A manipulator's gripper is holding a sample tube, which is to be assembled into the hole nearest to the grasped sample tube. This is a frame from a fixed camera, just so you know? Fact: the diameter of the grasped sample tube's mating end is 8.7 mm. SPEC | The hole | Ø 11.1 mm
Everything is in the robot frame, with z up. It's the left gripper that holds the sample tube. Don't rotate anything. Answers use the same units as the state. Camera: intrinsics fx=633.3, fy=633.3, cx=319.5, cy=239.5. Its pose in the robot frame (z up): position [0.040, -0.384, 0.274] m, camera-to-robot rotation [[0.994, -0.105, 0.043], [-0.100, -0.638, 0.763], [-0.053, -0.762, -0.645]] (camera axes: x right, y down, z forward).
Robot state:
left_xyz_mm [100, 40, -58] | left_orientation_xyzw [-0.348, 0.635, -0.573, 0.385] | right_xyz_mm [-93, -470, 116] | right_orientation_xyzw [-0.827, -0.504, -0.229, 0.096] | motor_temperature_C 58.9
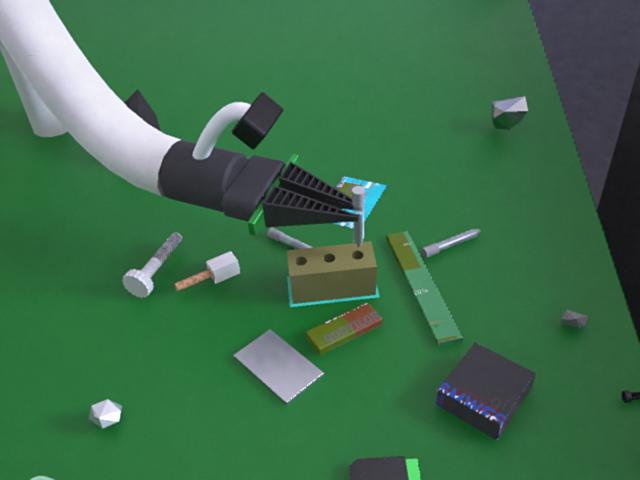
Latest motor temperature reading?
58.9 C
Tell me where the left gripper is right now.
[100, 40, -58]
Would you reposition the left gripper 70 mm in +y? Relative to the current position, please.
[0, 70, 0]
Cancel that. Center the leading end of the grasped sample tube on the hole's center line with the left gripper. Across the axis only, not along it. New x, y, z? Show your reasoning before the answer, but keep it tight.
Now at [100, 40, -58]
Move by [-1, 0, 0]
x: 100 - 1 = 99
y: 40 + 0 = 40
z: -58 + 0 = -58
Final answer: [99, 40, -58]
